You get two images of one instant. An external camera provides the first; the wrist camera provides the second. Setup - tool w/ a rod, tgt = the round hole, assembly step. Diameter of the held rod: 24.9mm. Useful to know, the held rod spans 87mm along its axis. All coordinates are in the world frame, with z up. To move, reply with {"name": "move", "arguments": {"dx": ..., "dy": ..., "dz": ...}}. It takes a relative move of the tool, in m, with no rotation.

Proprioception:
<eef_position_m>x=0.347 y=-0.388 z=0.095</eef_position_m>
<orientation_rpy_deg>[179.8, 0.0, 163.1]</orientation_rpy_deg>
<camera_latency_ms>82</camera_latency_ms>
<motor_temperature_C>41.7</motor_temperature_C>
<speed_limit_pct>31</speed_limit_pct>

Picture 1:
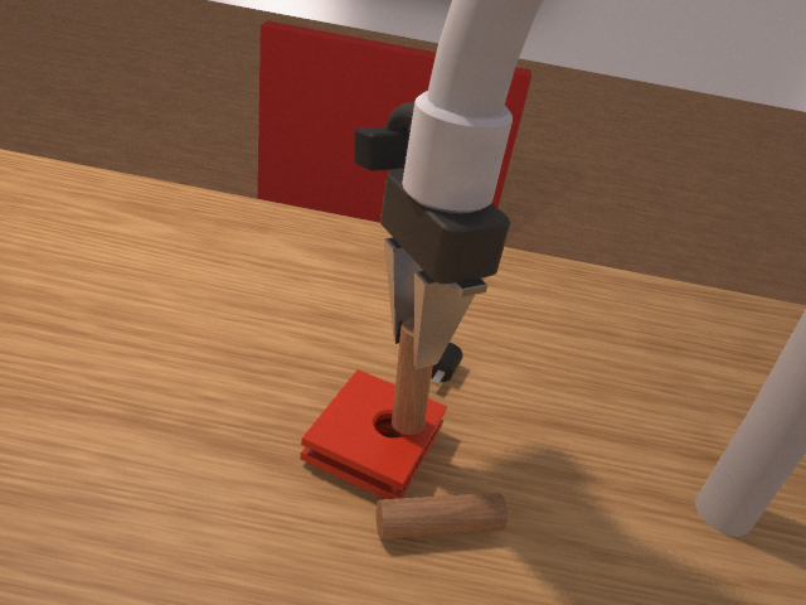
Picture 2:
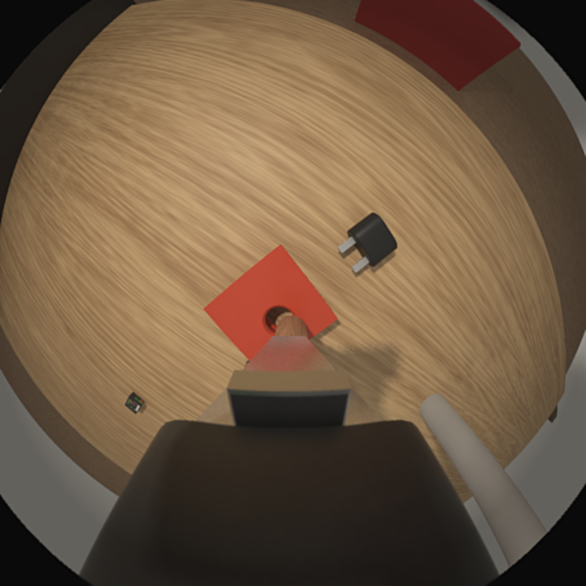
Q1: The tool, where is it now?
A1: x=0.347 y=-0.388 z=0.095
